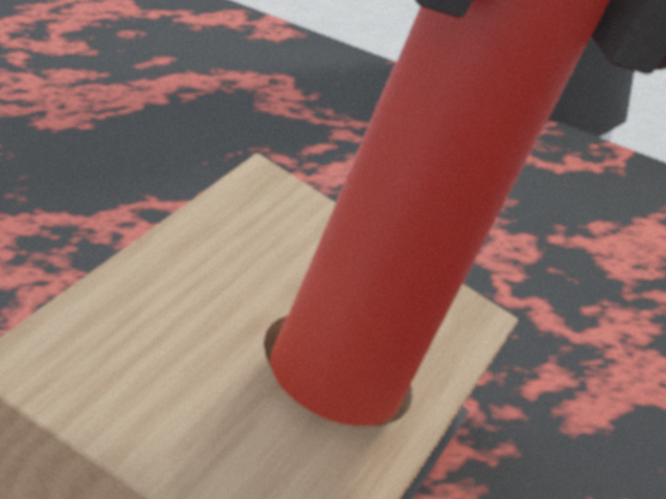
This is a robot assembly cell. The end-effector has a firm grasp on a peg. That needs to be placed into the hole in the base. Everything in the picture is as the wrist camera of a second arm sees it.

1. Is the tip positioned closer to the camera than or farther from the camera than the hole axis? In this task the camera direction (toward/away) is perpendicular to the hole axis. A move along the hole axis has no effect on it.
closer

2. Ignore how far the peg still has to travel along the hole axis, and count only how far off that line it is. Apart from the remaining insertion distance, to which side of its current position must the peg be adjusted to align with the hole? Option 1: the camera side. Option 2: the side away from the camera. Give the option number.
2

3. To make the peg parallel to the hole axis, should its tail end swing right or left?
right

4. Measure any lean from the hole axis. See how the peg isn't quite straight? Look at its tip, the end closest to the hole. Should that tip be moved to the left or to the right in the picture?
Left
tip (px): (336, 378)
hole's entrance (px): (339, 367)
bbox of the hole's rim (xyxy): [263, 313, 412, 425]
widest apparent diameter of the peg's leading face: 139 px
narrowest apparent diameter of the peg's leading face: 80 px
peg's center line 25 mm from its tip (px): (396, 249)
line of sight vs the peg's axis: 54.9 deg
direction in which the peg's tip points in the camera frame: [-0.34, 0.74, 0.58]
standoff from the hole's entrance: 1.5 mm
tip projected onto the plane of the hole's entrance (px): (332, 385)
